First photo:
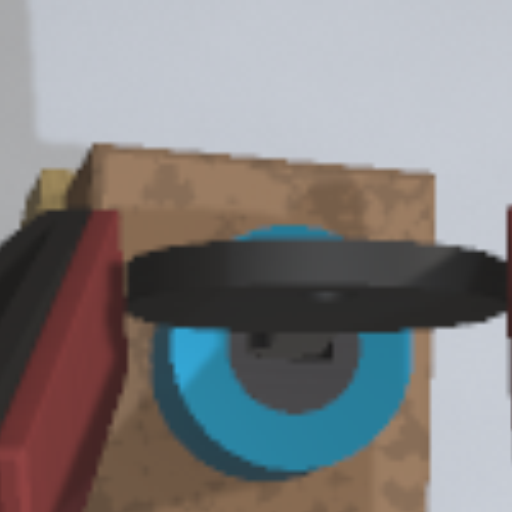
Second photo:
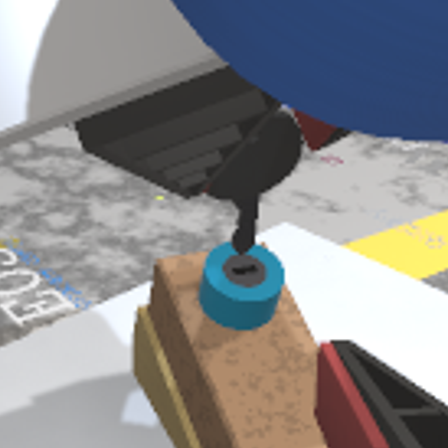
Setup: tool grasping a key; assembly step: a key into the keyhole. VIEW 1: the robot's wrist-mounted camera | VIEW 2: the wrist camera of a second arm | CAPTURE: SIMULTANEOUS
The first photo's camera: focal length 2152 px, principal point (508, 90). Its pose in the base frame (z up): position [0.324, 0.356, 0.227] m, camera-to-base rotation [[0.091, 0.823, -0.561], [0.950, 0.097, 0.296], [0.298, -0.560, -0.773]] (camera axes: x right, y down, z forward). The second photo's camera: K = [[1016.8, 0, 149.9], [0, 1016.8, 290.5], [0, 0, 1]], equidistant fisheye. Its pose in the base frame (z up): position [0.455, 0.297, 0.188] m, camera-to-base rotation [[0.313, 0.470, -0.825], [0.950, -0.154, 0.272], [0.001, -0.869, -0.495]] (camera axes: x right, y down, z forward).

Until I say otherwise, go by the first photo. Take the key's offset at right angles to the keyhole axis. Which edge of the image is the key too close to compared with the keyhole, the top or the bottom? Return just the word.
bottom
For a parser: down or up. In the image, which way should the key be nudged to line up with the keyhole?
up
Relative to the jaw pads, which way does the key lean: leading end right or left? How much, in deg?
9° left
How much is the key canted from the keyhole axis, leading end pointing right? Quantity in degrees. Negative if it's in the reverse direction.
8
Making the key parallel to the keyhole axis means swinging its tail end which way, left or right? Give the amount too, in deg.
8° right
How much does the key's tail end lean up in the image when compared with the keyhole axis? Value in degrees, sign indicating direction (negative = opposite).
-2
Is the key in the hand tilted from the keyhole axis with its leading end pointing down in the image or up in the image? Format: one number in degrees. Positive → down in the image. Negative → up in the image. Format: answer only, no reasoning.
-2
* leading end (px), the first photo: (279, 346)
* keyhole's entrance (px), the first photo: (294, 345)
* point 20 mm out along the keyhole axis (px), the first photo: (347, 311)
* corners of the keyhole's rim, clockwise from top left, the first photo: (257, 329), (332, 334), (331, 362), (256, 357)
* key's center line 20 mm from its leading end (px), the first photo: (298, 317)
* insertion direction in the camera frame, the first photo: [-0.31, 0.25, 0.92]
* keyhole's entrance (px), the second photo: (245, 270)
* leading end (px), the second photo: (241, 251)
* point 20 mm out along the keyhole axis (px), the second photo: (258, 218)
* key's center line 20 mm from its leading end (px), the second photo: (245, 200)
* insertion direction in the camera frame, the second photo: [-0.11, 0.66, 0.74]
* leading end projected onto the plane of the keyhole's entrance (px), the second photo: (235, 276)
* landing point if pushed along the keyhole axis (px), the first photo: (255, 362)
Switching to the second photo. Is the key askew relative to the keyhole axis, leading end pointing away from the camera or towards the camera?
away
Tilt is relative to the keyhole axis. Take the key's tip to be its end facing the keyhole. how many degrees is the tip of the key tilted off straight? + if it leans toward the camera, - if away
-6°
